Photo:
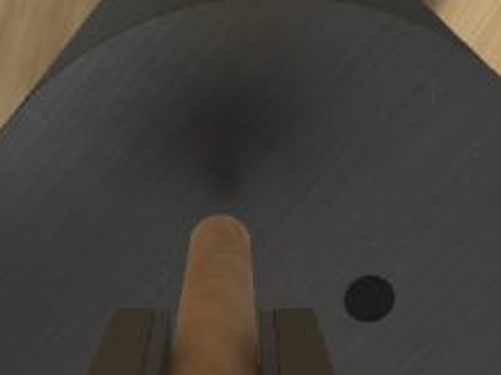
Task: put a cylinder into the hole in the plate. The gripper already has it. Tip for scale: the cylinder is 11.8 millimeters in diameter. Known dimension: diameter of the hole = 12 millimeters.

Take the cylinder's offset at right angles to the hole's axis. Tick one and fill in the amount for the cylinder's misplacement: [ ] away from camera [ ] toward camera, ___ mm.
Toward camera, 29.0 mm

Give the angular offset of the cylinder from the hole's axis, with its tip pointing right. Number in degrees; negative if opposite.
0
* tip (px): (220, 243)
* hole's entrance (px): (369, 299)
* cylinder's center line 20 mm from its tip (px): (218, 283)
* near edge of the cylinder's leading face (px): (213, 215)
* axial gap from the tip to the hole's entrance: 23.8 mm
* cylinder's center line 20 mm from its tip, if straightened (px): (217, 282)
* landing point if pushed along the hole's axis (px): (223, 208)
